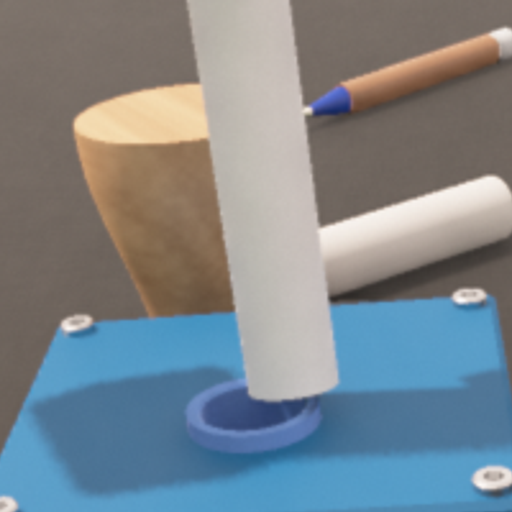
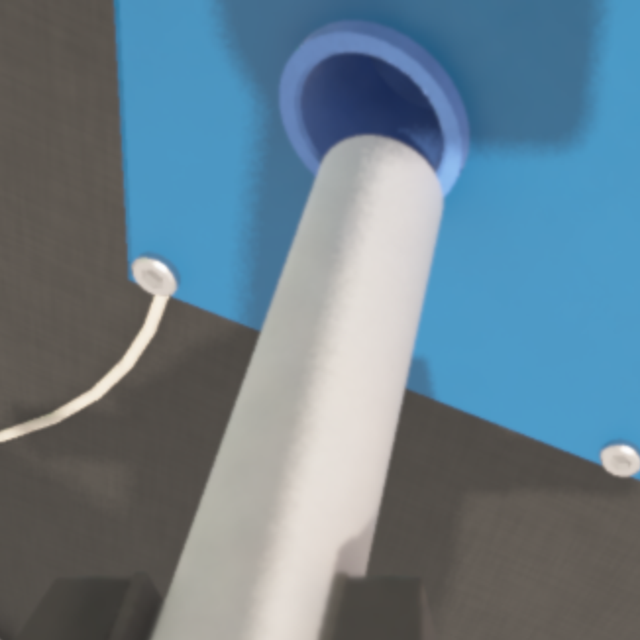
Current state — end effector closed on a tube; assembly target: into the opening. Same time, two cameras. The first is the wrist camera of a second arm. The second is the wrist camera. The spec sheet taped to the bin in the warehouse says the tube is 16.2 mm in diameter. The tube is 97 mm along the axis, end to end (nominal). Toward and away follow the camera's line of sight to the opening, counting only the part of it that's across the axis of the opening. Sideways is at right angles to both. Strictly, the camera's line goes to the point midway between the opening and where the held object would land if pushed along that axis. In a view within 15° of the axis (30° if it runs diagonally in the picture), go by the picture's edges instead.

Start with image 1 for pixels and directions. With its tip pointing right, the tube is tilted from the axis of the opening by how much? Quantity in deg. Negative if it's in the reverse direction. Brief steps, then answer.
Tip at (293, 386)
50 mm back along its center line: (251, 90)
If it were straight, that would be at (262, 97)
The difference has a component of 10.1 px left
At about 6.19 px/mm, that's 10.1 / 6.19 = 1.6 mm
Its rear end leans asin(1.6 / 50) = 2° that way, so its tip points right
Answer: +2

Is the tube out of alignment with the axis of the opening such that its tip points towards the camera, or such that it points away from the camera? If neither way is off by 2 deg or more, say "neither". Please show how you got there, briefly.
If it were straight, the tube would be seen about 65° from end-on
It's seen about 76° from end-on
Its rear end leans 76 - 65 = 11° away from the camera, so its tip points towards the camera
Answer: Towards

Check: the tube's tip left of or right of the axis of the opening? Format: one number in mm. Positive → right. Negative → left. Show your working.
Tip at (293, 386), opening at (252, 405)
Gap along the axis ≈ 1.6 mm
Pushed straight in, it lands at (294, 395)
Its miss has a component of 43.1 px right
Scale that way ≈ 5.62 px/mm
Offset = 43.1 / 5.62 = 7.7 mm
Answer: +7.7

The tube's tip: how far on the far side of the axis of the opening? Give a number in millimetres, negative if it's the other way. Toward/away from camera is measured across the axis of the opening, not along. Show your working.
Image 1: tip at (293, 386), opening at (252, 405)
Image 2: tip at (381, 193), opening at (370, 129)
Let g be the gap along the axis, d the offset away from image 1's camera, and s the offset to the right in image 1
s ≈ 7.7 mm
In image 1 it looks 2.3 mm out along the axis: 0.91 g + 0.42 d - 0.01 s = 2.3
In image 2 it looks 5.4 mm across the axis (right is positive): 0.89 d + 0.45 s = 5.4
Solving: g = 1.6 mm, d = 2.2 mm
Answer: +2.2
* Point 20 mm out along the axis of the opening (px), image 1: (239, 297)
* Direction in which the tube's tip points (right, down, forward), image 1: [0.13, 0.90, 0.41]
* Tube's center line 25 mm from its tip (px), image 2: (348, 311)
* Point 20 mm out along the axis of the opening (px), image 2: (311, 215)
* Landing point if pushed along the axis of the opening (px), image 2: (385, 187)

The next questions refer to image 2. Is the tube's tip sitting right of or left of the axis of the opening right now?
Right
